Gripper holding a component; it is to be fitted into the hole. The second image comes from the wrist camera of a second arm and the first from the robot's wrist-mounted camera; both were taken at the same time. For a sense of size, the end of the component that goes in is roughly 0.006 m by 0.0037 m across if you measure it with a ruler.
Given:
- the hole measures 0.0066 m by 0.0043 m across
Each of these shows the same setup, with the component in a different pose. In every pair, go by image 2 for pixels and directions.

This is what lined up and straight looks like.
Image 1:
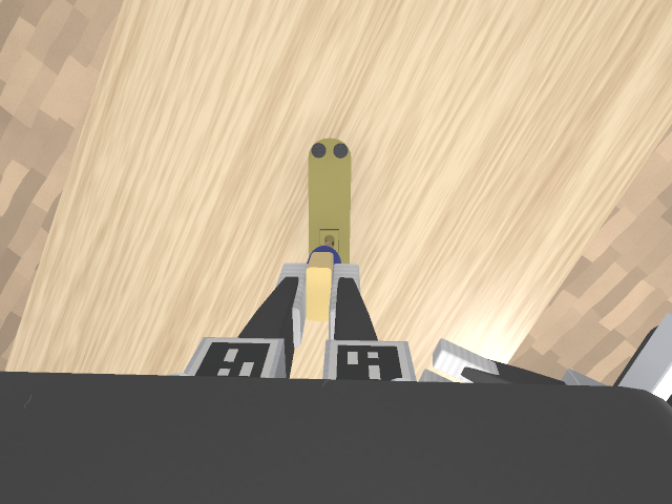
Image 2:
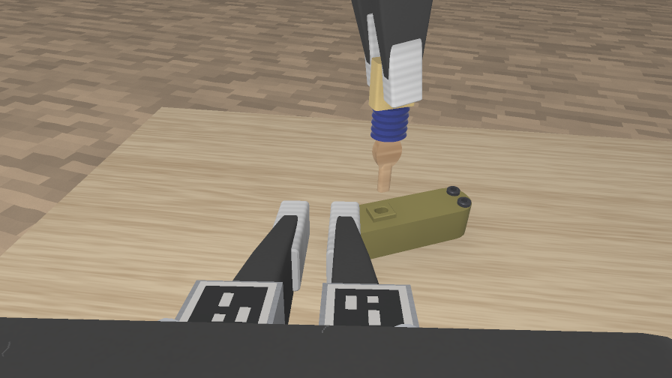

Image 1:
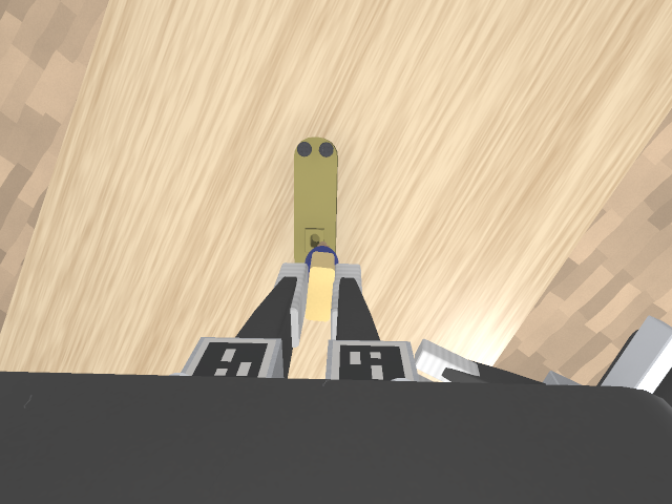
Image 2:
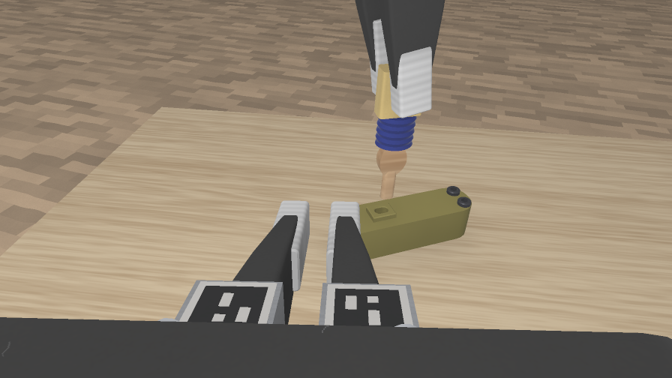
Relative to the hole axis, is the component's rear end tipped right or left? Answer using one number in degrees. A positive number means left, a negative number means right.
-1.3
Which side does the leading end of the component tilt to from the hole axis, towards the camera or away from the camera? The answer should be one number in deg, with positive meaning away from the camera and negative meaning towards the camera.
+2.4
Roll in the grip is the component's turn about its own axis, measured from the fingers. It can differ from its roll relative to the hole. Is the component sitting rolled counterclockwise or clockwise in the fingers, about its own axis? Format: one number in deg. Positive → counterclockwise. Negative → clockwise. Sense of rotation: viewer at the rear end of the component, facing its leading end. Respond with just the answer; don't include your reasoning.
-5.8
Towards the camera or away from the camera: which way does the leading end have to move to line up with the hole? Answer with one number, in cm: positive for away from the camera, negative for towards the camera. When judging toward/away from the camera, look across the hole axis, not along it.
+0.43
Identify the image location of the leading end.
(386, 196)
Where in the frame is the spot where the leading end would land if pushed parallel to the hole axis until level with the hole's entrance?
(384, 215)

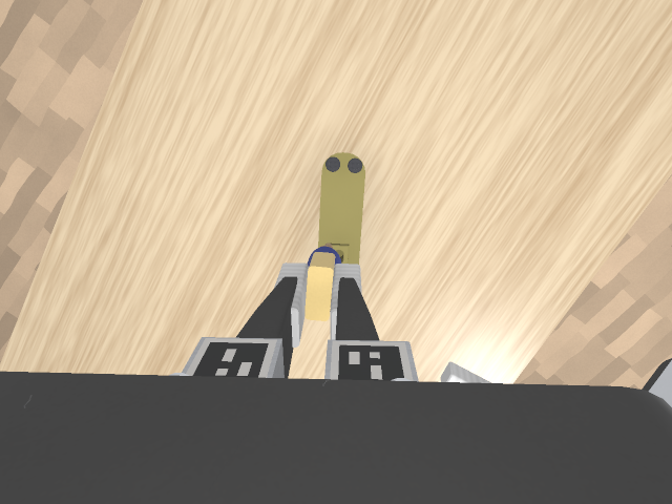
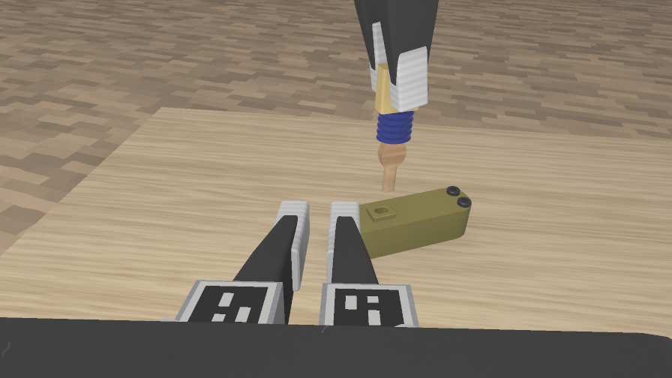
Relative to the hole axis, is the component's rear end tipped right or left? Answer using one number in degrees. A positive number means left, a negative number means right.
0.0
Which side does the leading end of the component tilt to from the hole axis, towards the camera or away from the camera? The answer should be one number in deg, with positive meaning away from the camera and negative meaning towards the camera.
0.0
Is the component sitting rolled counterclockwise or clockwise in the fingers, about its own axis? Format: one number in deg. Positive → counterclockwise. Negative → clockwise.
-4.5
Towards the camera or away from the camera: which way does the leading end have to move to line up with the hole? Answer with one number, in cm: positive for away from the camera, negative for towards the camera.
-0.68
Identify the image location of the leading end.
(388, 190)
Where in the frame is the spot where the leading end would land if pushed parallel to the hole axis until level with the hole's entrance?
(386, 202)

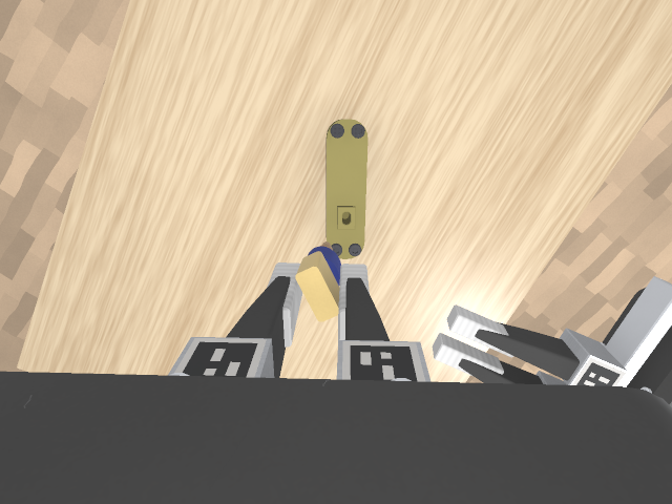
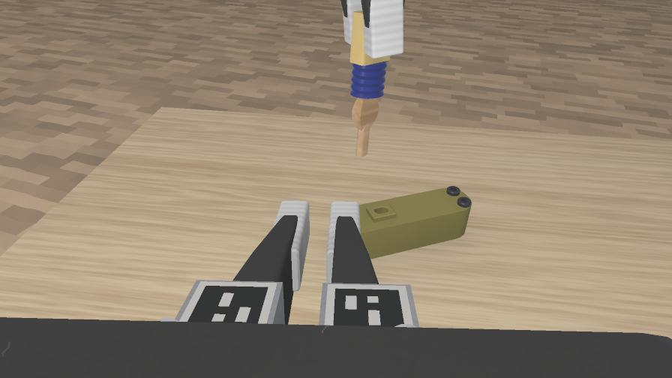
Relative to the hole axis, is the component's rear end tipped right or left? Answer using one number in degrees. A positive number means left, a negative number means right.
-1.6
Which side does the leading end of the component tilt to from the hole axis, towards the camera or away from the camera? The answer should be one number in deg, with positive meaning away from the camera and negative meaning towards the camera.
-5.1
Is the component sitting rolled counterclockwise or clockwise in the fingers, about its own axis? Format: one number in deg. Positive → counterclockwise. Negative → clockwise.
+26.4
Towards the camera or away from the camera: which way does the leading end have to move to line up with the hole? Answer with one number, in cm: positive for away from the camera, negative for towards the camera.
-0.59
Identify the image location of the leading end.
(361, 154)
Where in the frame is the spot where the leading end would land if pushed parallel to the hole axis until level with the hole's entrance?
(358, 200)

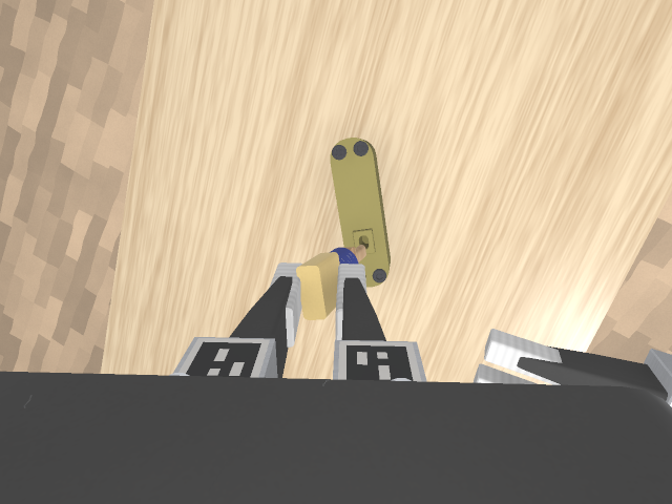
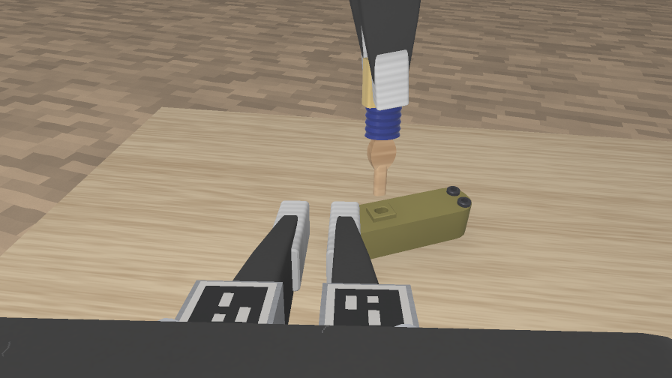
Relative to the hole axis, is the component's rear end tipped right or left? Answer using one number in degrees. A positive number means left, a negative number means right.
+2.1
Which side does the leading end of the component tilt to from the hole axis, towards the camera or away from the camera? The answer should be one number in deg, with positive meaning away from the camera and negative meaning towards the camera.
-8.6
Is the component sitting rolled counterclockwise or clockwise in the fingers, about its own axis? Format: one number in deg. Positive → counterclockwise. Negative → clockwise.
+8.9
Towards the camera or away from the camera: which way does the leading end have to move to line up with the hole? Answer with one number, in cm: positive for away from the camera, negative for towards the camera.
+0.09
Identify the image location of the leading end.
(379, 194)
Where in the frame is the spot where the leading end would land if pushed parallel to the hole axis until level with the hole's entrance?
(378, 210)
